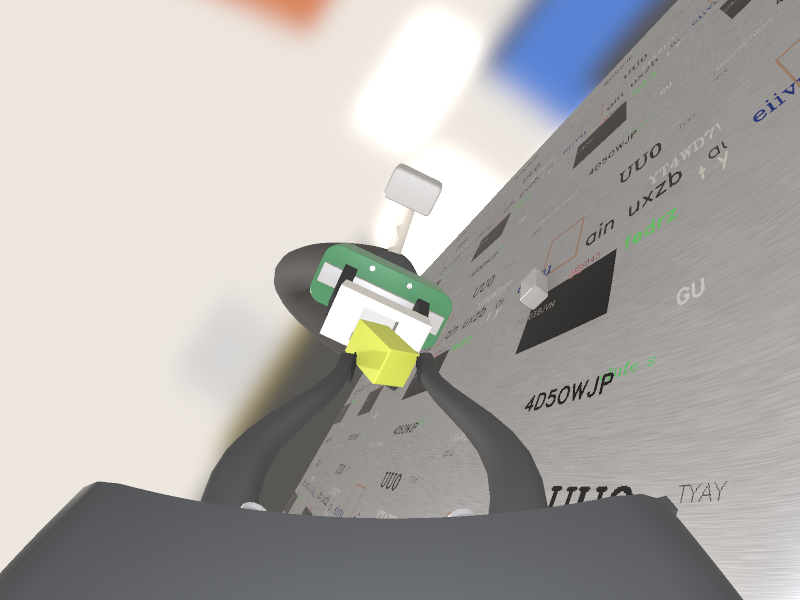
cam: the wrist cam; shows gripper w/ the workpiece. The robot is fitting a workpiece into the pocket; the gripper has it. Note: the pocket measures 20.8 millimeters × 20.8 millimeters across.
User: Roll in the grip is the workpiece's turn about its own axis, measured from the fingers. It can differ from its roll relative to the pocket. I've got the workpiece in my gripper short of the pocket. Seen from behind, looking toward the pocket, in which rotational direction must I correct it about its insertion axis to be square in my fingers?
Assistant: Counter-clockwise
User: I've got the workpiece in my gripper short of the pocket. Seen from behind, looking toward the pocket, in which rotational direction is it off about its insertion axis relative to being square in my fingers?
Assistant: Clockwise
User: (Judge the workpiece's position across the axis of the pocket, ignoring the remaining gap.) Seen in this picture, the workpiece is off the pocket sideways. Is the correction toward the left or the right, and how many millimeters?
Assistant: Toward the right, 2.9 mm
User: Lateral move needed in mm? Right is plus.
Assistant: 2.9 mm
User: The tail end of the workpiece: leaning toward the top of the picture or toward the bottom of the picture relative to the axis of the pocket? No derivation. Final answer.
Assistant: Down
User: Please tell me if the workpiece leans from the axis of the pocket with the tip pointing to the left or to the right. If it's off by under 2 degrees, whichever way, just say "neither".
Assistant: Left
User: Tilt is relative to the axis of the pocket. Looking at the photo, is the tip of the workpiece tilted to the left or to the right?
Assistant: To the left.
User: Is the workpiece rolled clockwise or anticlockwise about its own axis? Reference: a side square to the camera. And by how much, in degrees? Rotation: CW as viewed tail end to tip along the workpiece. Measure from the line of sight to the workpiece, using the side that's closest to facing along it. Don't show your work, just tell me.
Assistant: Anticlockwise, 26.9 degrees
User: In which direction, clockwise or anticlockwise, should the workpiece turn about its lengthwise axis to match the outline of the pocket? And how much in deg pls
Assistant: Clockwise, 0.6 degrees
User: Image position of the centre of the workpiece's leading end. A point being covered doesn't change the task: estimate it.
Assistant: (366, 337)
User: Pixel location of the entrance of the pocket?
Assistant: (373, 331)
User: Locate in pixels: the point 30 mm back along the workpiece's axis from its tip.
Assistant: (396, 369)
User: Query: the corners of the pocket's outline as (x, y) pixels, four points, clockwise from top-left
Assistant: (364, 306), (399, 322), (382, 355), (348, 339)
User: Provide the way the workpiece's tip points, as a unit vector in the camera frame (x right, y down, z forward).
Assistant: [-0.53, -0.40, 0.75]
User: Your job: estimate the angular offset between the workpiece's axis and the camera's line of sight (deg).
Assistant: 40.9 degrees
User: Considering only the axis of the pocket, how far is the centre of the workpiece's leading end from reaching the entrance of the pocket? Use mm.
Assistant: Hard to tell from nearly end-on: probably 0 to 19 mm. A side view would settle it.
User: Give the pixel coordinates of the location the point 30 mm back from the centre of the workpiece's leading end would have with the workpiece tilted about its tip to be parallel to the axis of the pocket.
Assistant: (361, 356)
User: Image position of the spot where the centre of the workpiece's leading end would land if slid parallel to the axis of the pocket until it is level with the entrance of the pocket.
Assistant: (368, 329)
